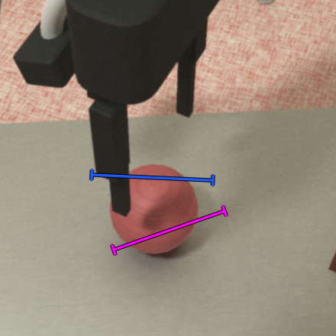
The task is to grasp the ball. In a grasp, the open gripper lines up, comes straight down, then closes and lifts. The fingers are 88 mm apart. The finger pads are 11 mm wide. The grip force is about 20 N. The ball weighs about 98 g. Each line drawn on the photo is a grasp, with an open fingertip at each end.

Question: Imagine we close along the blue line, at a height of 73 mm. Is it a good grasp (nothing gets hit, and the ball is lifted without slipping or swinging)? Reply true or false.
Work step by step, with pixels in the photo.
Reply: Open fingertips: (91, 174) and (212, 180)
Way in: clear.
Between the pads: nothing. They close 5 mm short of it.
Answer: false
